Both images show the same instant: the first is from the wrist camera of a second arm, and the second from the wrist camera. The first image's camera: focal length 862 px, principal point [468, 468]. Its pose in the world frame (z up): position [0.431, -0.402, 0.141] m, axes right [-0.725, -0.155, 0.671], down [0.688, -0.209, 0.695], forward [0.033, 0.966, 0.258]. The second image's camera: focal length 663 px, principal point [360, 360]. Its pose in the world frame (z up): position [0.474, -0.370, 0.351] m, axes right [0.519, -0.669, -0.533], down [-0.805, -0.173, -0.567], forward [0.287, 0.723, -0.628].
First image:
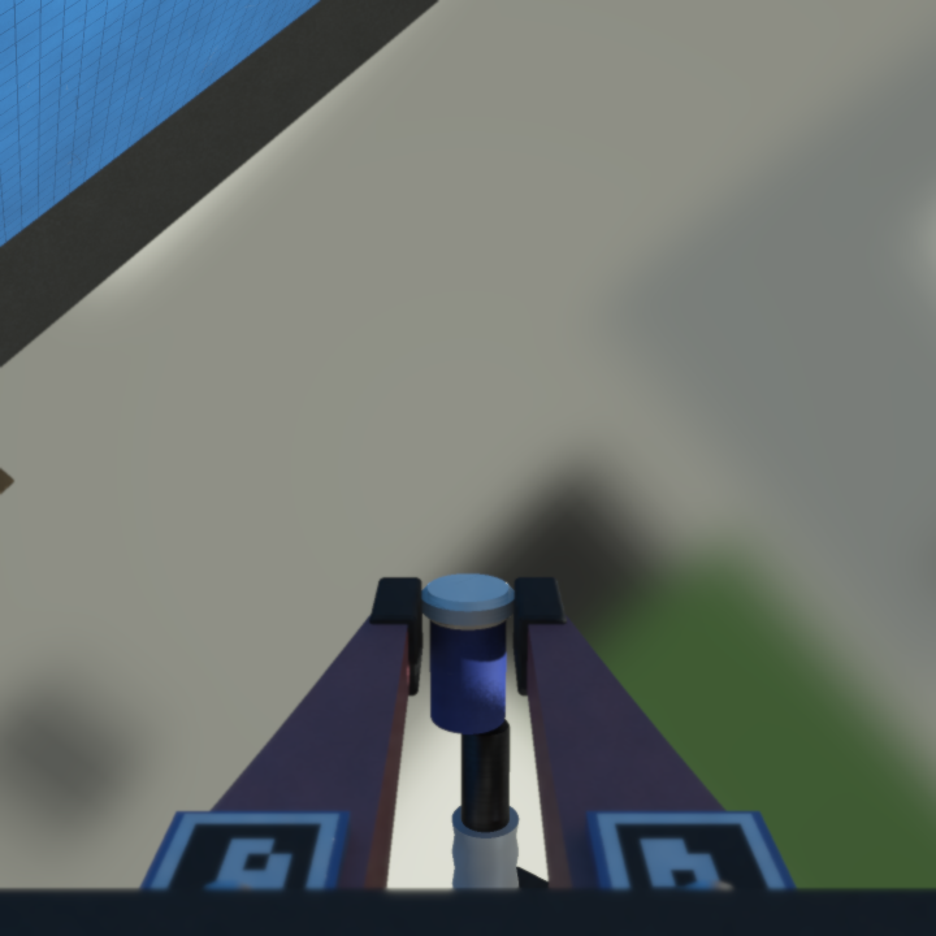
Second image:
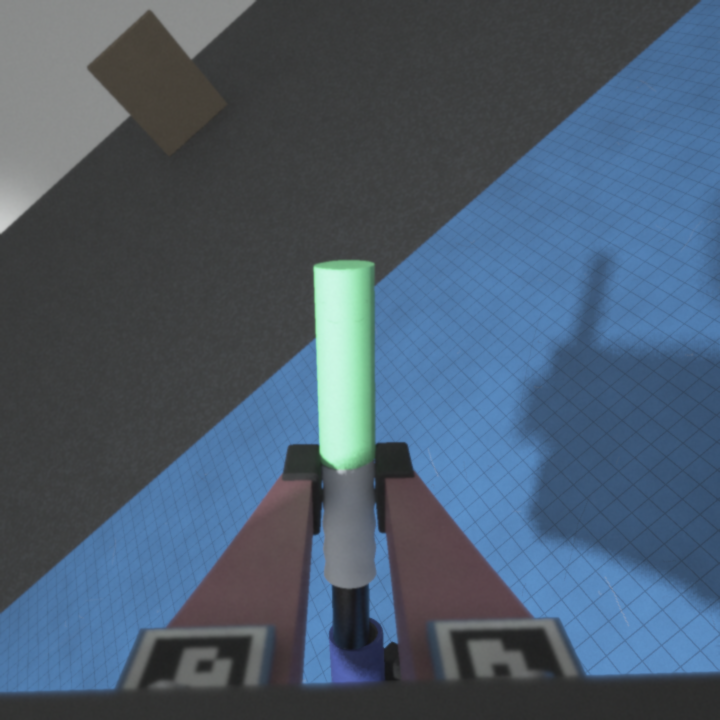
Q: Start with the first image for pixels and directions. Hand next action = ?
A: Tilt the held insert's rear end 2° away from the viewer, pivoting on its leading end. Shift the held insert 3 mm to the left and 1 mm away from the viewer. Then slide it straight in.
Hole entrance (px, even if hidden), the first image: [468, 715]
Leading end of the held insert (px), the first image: [485, 724]
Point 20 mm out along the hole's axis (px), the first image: [468, 815]
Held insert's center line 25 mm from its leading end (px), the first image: [485, 852]
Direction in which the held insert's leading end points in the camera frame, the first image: [0.00, -0.98, -0.18]
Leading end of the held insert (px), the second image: [351, 637]
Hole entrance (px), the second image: [355, 632]
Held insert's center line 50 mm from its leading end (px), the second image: [347, 445]
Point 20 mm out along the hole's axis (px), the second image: [352, 560]
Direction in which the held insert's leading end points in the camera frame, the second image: [0.01, 0.96, 0.29]
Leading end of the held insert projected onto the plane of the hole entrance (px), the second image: [351, 641]
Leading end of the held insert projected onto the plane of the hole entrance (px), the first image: [485, 718]
